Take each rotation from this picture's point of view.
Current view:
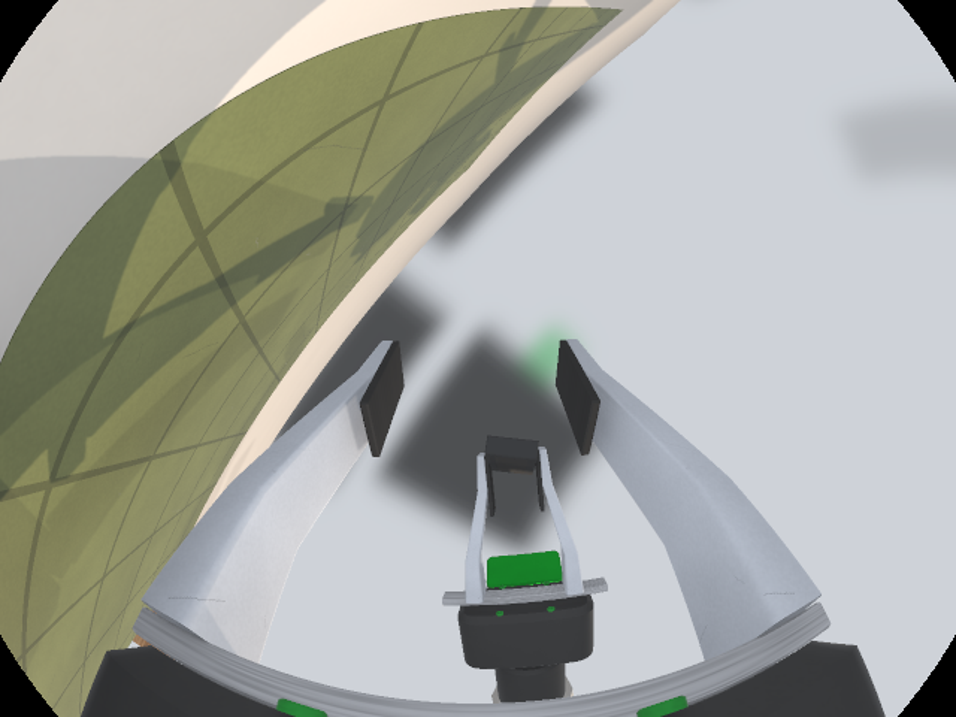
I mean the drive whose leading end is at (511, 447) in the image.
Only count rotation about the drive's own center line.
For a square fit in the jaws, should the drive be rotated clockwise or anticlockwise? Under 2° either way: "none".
Anticlockwise
